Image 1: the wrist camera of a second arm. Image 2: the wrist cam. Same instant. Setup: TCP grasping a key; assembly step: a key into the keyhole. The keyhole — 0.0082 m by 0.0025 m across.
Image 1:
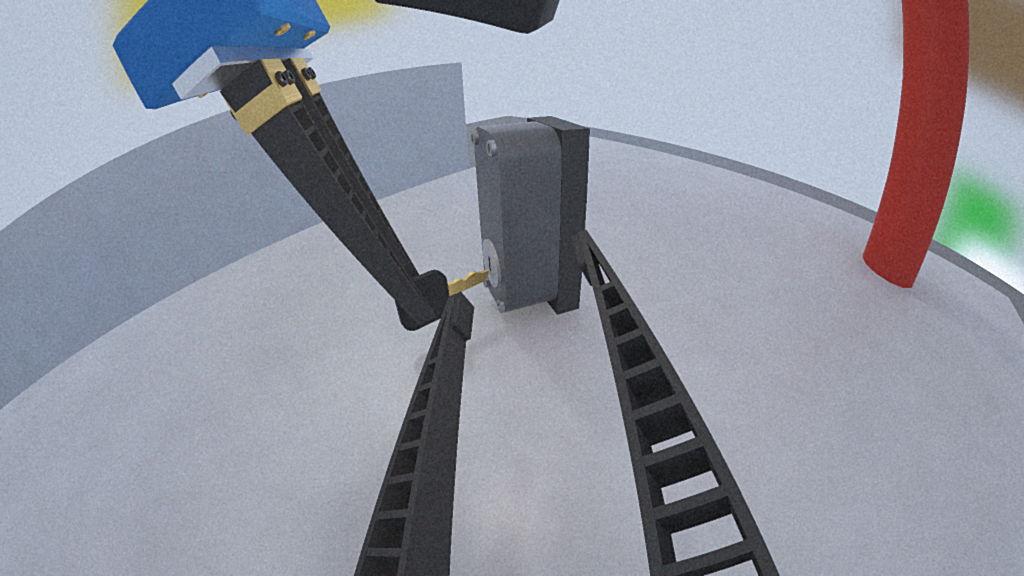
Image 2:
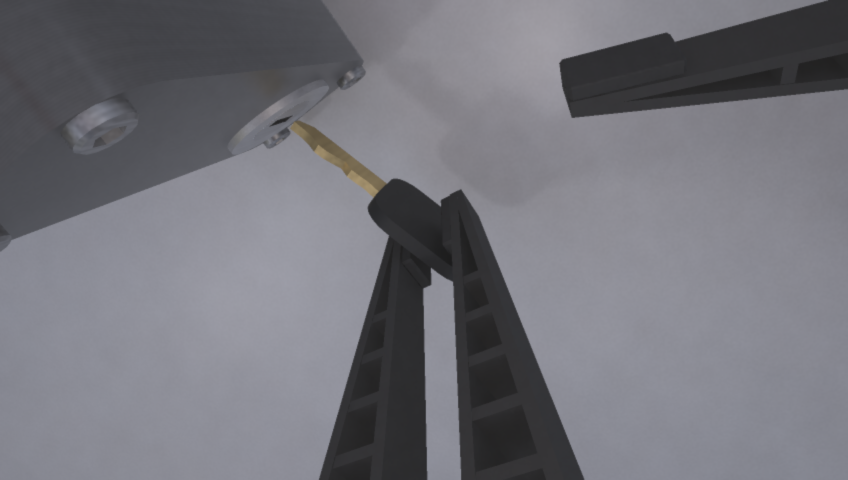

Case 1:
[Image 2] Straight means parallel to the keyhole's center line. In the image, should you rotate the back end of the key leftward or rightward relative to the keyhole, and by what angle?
Leftward, 16.2°
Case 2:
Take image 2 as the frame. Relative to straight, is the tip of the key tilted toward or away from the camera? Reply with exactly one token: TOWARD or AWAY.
AWAY
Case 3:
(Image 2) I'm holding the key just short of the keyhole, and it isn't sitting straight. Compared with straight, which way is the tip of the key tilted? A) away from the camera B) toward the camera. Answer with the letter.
A
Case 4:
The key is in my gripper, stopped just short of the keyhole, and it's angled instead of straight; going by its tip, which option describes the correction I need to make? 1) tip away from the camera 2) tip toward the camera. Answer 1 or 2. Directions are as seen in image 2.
2
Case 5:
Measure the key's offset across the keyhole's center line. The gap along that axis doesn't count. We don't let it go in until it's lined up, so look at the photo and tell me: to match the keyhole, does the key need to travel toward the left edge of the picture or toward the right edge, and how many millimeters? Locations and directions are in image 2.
Toward the left edge, 2 mm
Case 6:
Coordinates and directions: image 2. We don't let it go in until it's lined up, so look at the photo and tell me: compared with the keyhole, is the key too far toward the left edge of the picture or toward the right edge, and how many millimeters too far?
Toward the right edge, 2 mm
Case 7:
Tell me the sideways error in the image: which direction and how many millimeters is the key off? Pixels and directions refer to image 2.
Right, 2 mm
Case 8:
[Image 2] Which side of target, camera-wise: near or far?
Far.
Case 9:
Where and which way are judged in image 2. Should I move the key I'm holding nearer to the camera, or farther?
I should move it nearer.
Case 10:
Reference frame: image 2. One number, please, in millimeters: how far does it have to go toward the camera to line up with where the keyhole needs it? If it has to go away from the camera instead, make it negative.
+4 mm
